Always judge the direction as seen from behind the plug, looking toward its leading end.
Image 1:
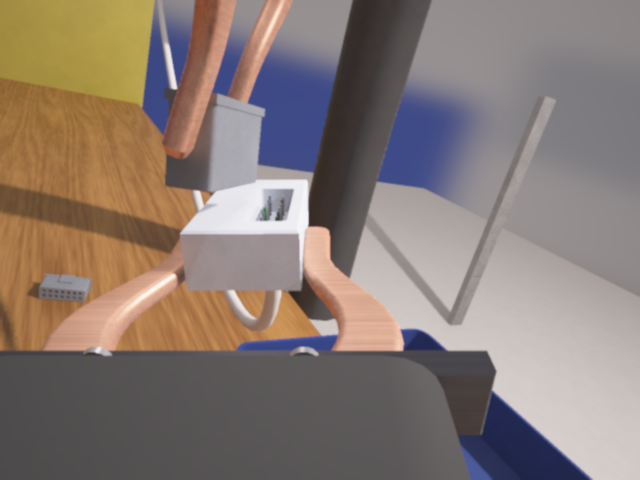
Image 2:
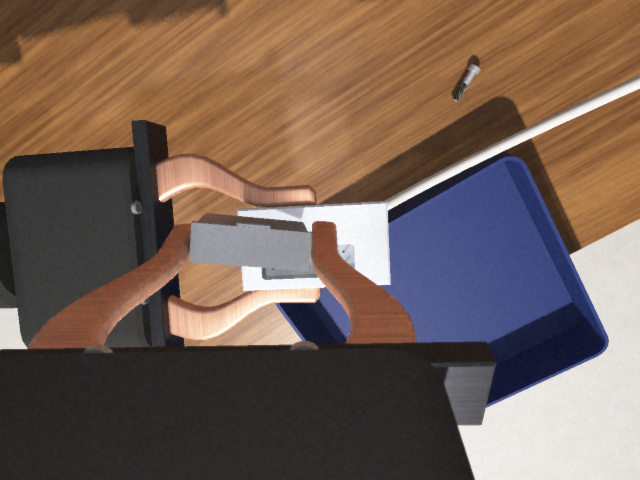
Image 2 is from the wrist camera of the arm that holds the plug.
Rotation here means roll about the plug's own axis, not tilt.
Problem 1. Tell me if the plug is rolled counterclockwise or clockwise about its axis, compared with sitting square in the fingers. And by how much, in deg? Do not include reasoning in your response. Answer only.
Clockwise, 7 degrees

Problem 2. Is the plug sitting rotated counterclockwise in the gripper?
No
